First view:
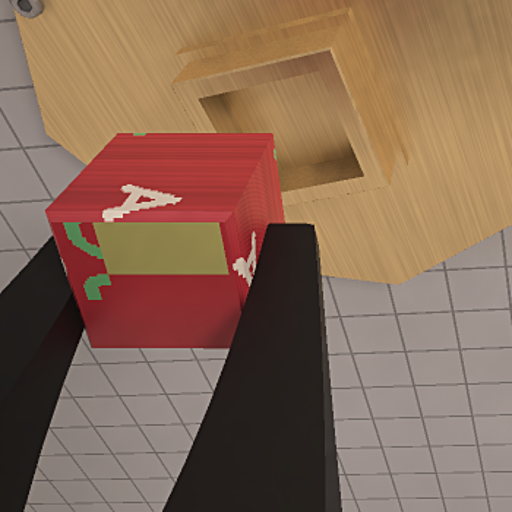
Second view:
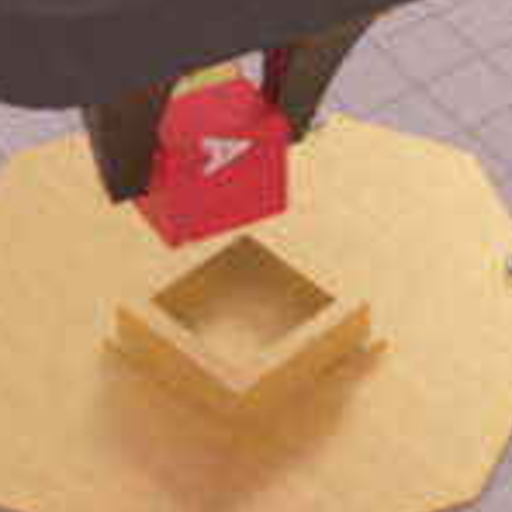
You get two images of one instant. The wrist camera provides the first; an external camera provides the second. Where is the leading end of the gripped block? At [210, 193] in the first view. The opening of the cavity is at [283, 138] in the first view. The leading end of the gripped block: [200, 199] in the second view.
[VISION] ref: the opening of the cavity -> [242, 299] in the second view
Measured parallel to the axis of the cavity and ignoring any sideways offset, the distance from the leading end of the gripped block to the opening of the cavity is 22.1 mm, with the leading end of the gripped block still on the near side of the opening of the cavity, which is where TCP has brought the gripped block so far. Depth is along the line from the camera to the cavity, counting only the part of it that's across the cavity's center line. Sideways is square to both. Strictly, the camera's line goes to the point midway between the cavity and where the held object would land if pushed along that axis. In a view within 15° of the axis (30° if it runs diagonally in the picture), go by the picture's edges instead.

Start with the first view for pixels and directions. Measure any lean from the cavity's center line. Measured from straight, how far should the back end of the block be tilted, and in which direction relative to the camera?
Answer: 6°, away from the camera

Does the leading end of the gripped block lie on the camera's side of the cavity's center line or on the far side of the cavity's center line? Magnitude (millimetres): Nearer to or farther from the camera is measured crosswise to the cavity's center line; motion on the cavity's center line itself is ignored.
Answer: 1.8 mm to the camera's side

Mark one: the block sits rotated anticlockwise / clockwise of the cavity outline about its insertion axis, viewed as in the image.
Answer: clockwise

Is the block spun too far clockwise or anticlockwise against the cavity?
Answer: clockwise

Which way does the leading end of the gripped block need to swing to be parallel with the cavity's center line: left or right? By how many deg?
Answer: 0°

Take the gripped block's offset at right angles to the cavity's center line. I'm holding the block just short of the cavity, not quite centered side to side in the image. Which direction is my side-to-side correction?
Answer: Rightward.

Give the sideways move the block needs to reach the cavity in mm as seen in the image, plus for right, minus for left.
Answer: +6.5 mm
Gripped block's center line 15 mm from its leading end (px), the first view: [173, 257]
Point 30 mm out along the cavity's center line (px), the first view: [228, 254]
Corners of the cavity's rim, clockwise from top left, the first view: [197, 98], [318, 71], [364, 176], [253, 197]
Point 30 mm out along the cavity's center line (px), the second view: [236, 174]
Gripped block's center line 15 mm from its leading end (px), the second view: [197, 128]
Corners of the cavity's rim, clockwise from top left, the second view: [145, 299], [245, 231], [339, 299], [239, 369]
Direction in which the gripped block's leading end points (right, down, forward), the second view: [-0.03, 0.76, 0.65]
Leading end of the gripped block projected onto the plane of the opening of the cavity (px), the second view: [205, 291]
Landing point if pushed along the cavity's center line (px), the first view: [254, 116]
